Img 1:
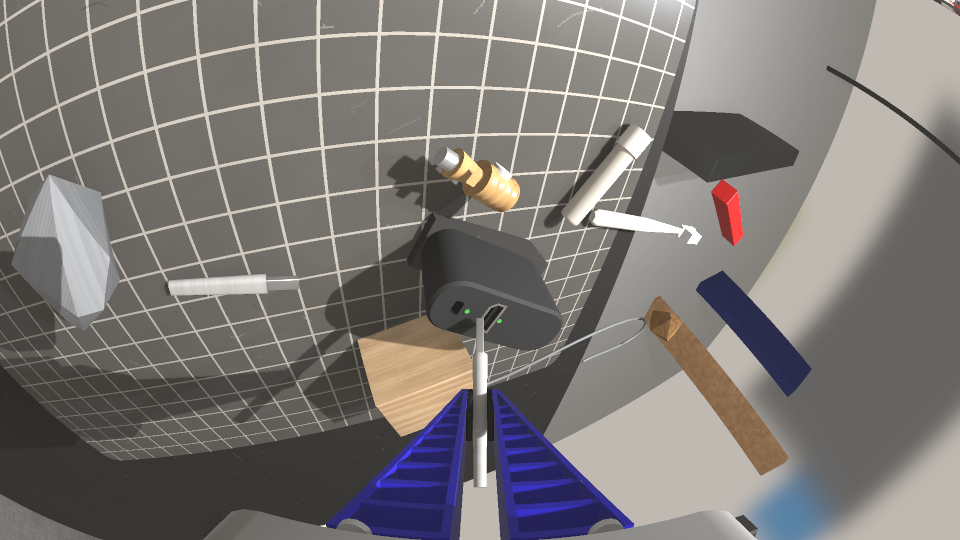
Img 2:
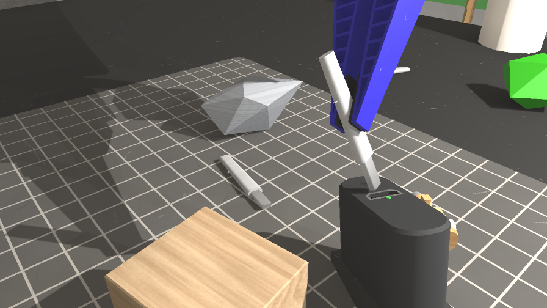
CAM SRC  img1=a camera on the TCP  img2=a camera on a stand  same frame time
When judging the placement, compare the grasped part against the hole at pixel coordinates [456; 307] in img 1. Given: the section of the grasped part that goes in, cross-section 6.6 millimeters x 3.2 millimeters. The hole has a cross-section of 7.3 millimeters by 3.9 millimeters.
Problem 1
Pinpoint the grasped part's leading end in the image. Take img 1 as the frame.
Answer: (480, 321)
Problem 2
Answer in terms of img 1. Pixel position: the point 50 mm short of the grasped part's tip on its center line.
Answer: (480, 443)
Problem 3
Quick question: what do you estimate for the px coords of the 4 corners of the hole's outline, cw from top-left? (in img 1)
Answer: (456, 300), (465, 302), (456, 315), (448, 312)
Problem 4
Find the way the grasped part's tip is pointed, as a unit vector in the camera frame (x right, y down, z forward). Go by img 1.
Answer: [0.00, -0.80, 0.59]
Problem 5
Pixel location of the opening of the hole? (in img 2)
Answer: (366, 182)
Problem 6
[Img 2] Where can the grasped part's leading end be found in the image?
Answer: (375, 186)
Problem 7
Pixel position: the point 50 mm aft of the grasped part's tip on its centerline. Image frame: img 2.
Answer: (339, 89)
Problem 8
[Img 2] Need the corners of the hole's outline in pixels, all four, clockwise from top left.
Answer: (358, 182), (371, 180), (375, 182), (361, 185)
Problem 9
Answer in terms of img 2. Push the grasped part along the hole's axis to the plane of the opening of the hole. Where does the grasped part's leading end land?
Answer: (375, 191)
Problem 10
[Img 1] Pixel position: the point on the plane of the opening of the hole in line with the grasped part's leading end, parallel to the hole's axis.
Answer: (478, 317)
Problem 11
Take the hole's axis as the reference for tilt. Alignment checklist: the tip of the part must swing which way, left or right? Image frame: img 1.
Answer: left
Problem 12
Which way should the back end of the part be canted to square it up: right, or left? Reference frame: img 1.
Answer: It should be canted right.
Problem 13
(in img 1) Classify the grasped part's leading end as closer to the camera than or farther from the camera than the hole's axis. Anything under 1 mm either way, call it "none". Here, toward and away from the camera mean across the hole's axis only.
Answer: farther
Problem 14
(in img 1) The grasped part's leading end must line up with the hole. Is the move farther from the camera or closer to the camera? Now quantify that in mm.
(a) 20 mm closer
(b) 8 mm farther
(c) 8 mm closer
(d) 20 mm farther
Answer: c
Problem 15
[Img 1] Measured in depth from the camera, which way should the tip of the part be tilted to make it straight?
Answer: Away from the camera
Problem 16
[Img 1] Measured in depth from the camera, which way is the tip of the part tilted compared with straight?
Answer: Toward the camera
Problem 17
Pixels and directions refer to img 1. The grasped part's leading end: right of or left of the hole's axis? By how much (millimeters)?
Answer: right, 8 mm
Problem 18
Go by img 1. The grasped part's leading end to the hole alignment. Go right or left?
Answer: left
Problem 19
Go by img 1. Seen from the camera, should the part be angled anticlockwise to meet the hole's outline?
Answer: No
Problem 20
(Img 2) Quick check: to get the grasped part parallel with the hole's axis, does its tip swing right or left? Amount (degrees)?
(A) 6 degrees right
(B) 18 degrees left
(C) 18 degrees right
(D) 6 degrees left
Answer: B
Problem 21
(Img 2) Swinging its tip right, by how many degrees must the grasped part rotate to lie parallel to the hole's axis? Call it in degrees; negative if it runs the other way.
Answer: -18
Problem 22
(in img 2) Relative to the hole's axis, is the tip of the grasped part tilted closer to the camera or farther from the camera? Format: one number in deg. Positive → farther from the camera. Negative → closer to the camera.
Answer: 9
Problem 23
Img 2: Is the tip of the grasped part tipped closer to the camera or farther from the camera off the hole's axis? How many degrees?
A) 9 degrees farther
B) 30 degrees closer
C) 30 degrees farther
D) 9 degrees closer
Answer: A
